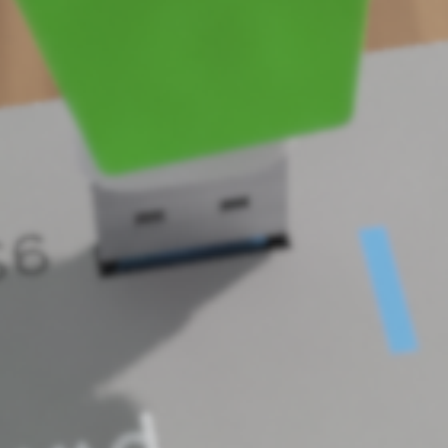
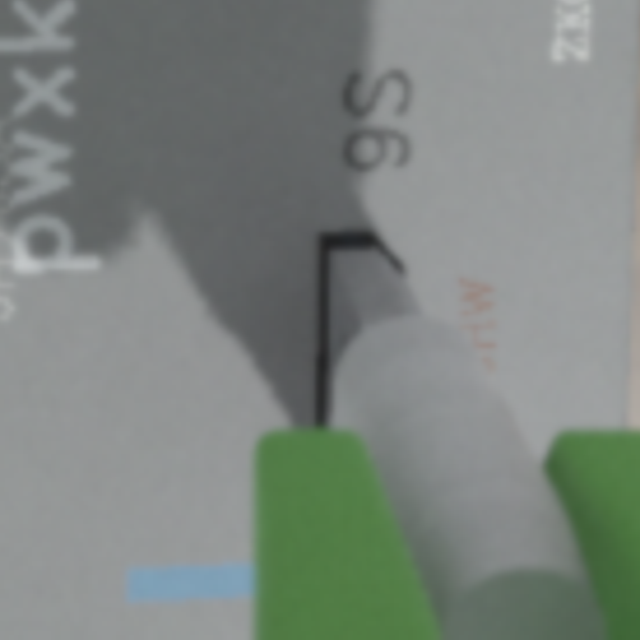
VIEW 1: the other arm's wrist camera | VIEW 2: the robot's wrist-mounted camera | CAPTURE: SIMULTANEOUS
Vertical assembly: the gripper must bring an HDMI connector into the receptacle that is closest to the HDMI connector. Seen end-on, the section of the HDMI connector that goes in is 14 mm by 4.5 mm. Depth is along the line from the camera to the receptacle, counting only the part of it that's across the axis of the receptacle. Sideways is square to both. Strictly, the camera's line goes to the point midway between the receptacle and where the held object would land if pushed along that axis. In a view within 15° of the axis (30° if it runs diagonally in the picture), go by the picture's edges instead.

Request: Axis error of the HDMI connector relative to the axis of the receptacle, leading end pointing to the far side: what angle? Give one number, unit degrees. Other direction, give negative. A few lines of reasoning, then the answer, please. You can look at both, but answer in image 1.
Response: If it were straight, the HDMI connector would be seen about 39° from end-on
It's seen about 39° from end-on
Its tail end leans 39 - 39 = 0°
Final answer: 0
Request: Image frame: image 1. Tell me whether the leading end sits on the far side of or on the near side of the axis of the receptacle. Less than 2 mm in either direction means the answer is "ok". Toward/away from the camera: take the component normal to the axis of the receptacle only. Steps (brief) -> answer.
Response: Image 1: leading end at x=189, y=224, receptacle at x=190, y=237
Image 2: leading end at x=366, y=366, receptacle at x=360, y=352
Let g be the gap along the axis, d the offset away from image 1's camera, and s the offset to the right in image 1
s ≈ 0.0 mm
In image 1 it looks 1.0 mm out along the axis: 0.63 g + 0.78 d = 1.0
In image 2 it looks 0.0 mm across the axis (right is positive): 0.87 d - 0.5 s = 0.0
Solving: g = 1.6 mm, d = 0.0 mm
Final answer: ok
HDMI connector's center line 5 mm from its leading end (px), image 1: x=186, y=179
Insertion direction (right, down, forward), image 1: [0.02, 0.48, 0.88]
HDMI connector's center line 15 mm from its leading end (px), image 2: x=435, y=528
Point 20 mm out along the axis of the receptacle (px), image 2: x=454, y=573
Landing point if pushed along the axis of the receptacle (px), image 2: x=360, y=352
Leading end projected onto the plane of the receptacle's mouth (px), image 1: x=190, y=237
